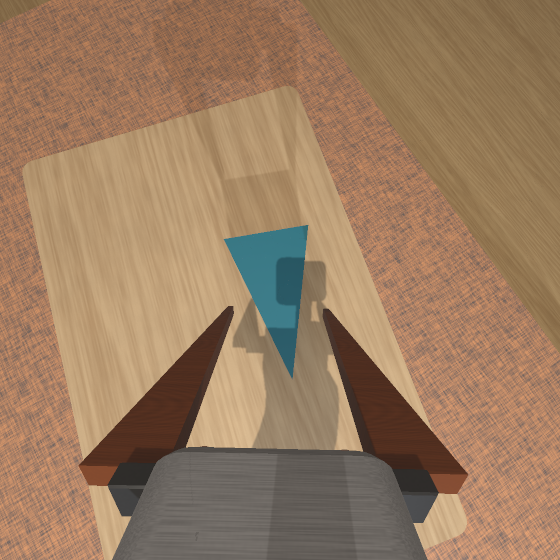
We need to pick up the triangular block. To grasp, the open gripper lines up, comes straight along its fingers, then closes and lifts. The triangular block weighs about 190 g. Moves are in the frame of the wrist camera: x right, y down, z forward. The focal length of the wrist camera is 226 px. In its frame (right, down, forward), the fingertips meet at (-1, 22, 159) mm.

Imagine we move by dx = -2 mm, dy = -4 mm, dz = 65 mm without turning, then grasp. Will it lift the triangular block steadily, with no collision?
Yes
